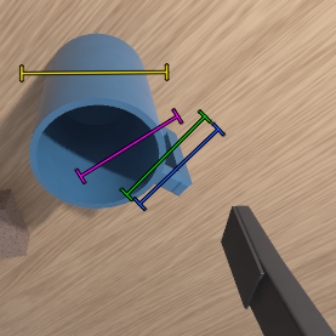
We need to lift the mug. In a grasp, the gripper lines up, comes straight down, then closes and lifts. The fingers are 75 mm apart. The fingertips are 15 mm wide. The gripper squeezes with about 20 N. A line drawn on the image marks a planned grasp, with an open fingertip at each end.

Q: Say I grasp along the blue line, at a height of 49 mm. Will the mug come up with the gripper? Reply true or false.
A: true
